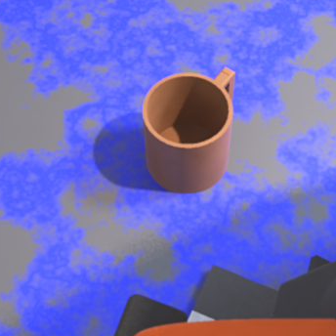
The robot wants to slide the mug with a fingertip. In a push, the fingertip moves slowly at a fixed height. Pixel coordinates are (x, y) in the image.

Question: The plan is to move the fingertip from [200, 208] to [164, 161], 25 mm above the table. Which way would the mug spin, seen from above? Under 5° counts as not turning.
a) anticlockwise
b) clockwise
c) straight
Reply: b

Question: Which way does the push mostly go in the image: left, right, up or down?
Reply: up
